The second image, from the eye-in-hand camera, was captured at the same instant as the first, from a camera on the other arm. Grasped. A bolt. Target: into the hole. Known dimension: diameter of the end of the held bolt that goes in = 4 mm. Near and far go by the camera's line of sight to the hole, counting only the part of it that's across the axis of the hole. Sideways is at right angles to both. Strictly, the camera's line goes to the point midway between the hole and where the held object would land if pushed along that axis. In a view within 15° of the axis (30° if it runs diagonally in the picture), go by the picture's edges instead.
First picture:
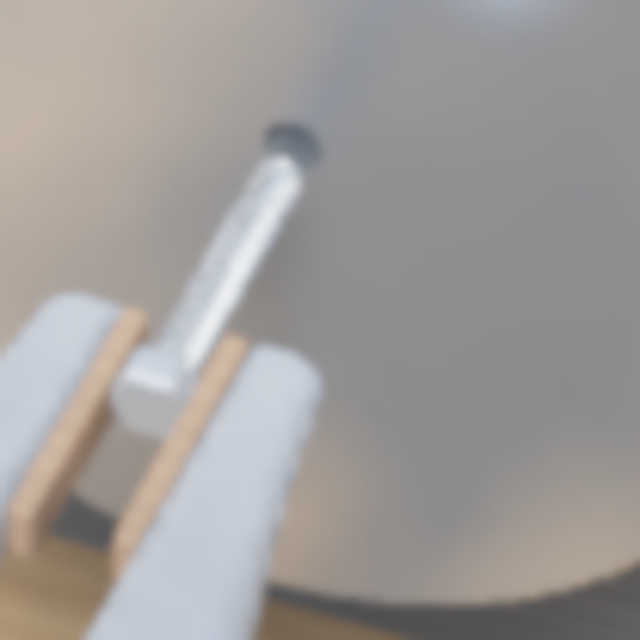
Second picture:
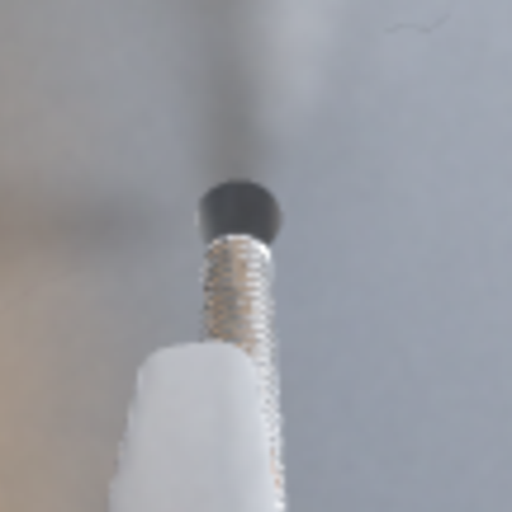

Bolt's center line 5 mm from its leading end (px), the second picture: (238, 317)
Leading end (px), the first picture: (280, 177)
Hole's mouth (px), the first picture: (292, 146)
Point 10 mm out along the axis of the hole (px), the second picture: (241, 325)
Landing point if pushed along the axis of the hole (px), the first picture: (296, 149)
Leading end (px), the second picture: (237, 262)
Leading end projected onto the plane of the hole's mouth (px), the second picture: (236, 224)
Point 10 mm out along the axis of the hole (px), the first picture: (250, 220)
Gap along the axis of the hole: 3.8 mm
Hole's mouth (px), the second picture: (238, 218)
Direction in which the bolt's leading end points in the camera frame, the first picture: [0.30, -0.62, 0.73]
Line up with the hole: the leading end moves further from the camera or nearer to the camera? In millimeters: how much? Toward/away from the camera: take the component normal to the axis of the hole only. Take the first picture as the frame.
Nearer, 0.1 mm
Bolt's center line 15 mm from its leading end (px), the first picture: (215, 290)
